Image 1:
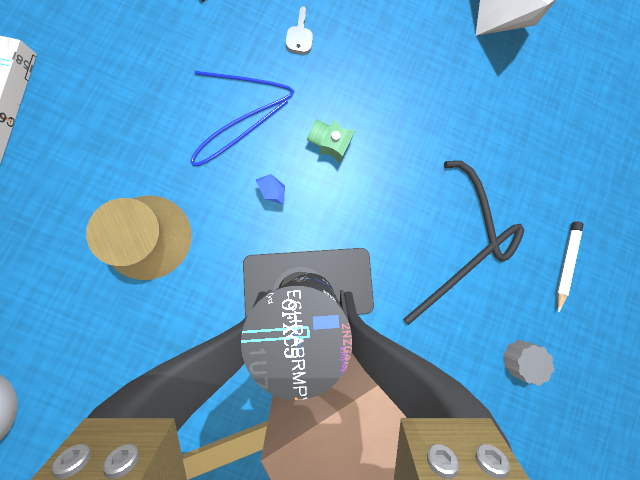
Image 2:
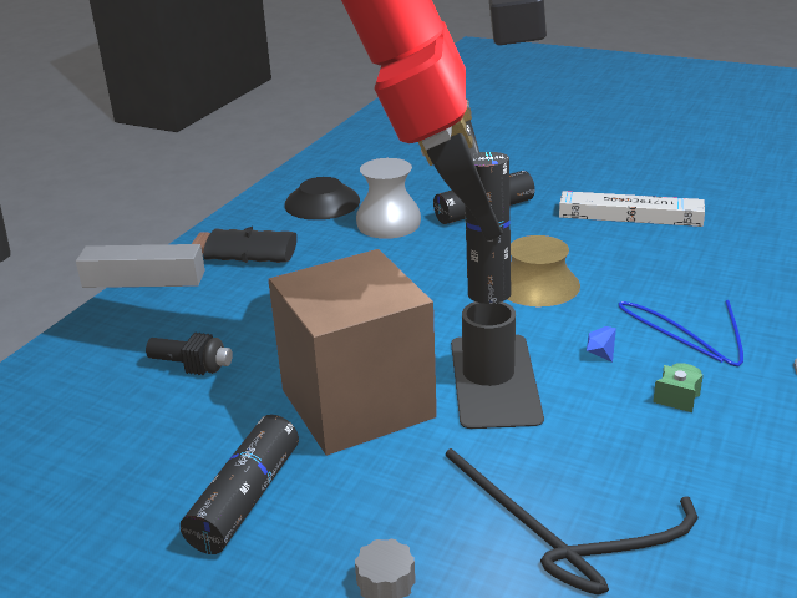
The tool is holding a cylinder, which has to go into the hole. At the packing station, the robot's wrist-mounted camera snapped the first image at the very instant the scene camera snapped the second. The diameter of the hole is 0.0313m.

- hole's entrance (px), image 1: (300, 295)
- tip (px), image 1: (310, 297)
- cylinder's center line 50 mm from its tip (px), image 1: (305, 311)
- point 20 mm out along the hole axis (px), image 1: (301, 297)
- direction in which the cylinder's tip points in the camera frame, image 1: [0.00, 0.08, 1.00]
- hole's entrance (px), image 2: (488, 313)
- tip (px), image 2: (489, 294)
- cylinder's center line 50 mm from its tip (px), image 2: (487, 226)
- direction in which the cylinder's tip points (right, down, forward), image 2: [0.06, 0.90, 0.44]
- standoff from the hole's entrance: 19.1 mm
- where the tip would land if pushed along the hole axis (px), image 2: (489, 317)
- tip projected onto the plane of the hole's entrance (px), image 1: (308, 294)
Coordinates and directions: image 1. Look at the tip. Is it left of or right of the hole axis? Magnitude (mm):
right, 5.5 mm
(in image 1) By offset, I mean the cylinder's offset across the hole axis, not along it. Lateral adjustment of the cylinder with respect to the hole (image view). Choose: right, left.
Left
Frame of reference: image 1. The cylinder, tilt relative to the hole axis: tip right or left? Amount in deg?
right, 5°
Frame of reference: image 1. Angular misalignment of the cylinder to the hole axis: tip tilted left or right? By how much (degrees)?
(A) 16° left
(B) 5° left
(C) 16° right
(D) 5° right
D
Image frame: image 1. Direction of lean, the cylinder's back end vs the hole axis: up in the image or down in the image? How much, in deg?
down, 1°
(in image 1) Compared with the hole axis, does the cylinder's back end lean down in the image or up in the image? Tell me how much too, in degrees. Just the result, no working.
down, 1°
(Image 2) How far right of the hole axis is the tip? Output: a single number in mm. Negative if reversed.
0.3
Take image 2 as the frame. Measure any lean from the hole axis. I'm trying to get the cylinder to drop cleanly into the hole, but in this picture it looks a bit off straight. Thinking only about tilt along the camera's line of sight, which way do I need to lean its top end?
Toward the camera
